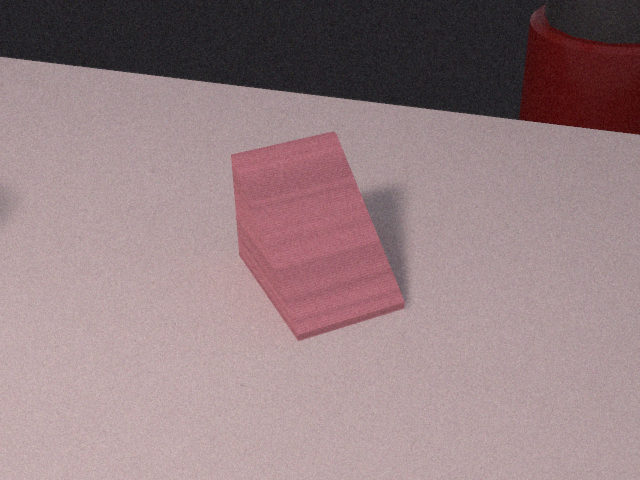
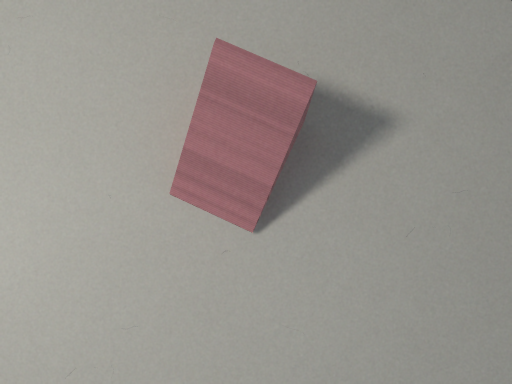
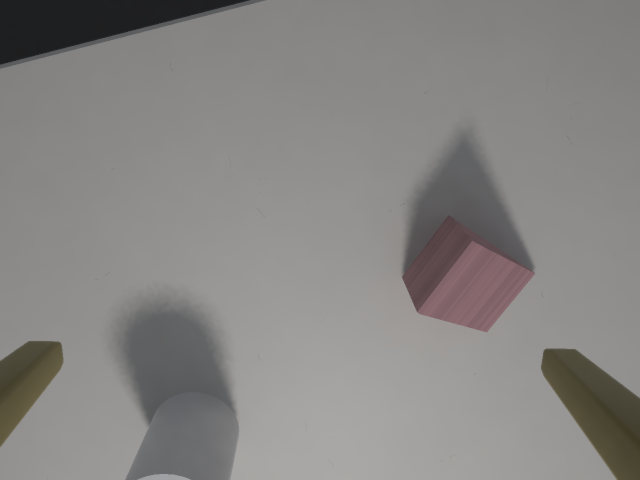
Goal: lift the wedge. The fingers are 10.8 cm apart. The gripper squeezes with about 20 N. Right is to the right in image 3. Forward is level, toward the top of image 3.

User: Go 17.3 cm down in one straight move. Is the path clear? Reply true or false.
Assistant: false
